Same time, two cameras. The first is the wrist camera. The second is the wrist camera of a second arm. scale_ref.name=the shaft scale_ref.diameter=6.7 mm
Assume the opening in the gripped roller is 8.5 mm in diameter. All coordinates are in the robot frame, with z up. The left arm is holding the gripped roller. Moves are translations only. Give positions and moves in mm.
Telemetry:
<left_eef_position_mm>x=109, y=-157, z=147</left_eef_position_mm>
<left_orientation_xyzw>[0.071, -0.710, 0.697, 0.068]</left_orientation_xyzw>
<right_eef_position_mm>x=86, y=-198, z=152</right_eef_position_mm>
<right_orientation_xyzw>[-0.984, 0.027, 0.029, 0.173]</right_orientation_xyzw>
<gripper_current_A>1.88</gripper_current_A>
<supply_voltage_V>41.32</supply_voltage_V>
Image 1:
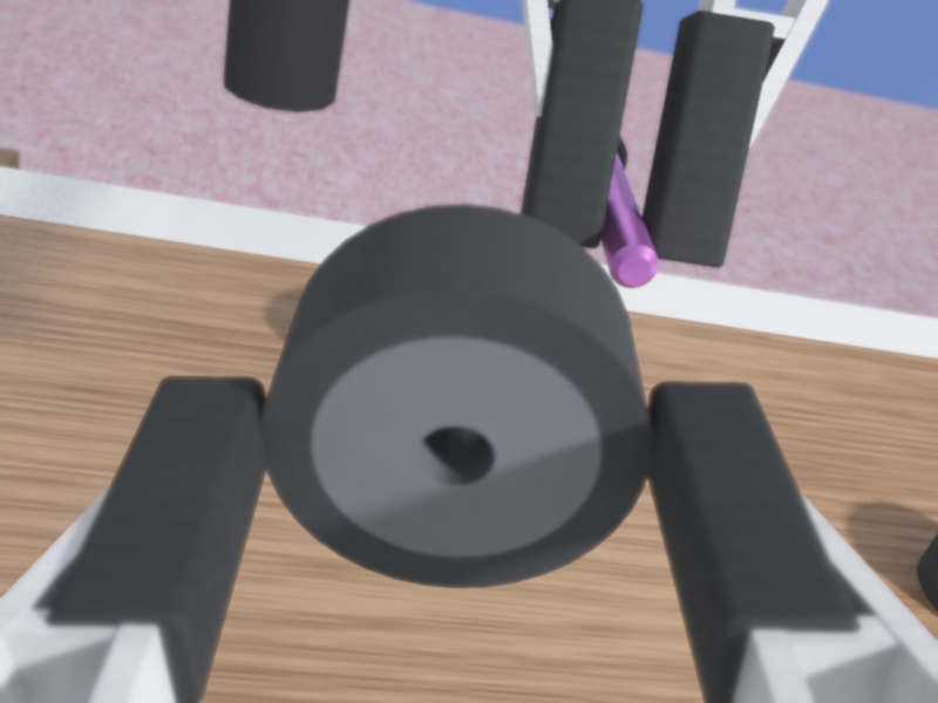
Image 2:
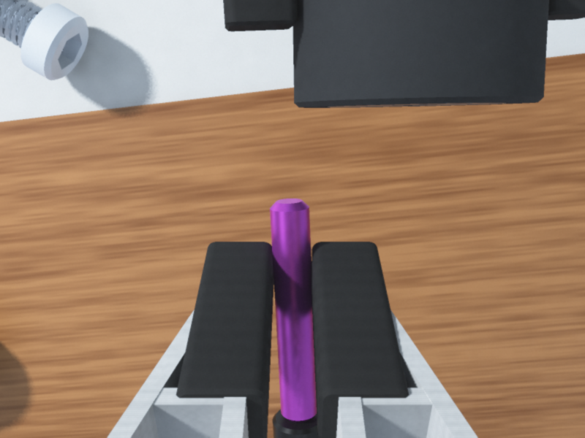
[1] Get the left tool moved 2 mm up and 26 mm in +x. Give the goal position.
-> x=135, y=-157, z=149
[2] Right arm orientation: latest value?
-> [-0.984, 0.027, 0.029, 0.173]
